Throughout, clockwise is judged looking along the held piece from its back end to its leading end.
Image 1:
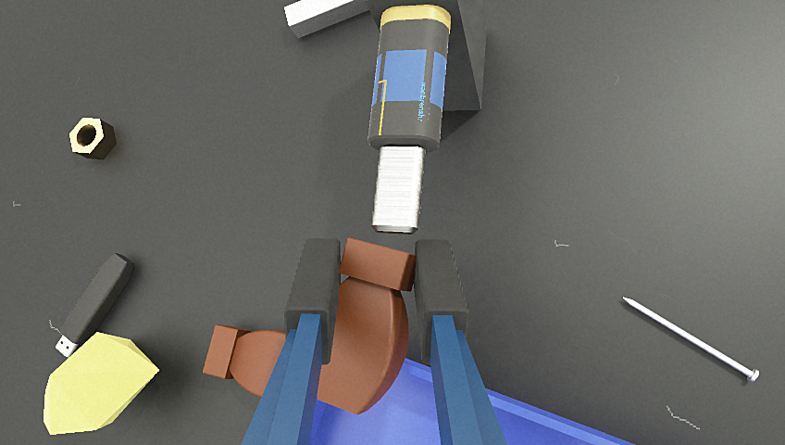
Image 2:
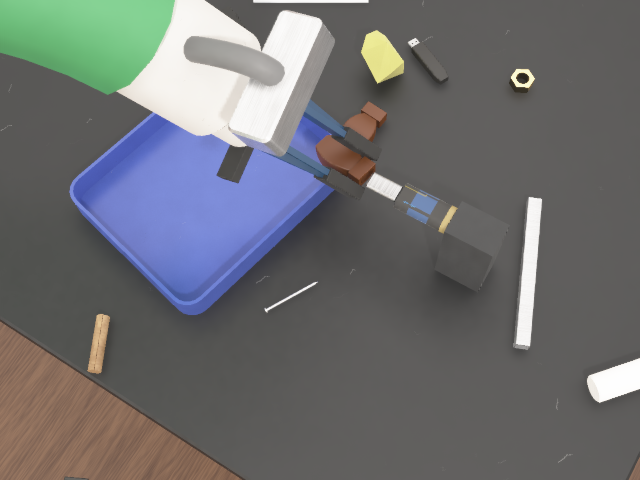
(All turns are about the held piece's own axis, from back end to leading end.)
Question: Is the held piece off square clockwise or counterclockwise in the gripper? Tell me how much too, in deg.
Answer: 22° counterclockwise
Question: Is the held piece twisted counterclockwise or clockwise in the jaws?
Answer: Counterclockwise
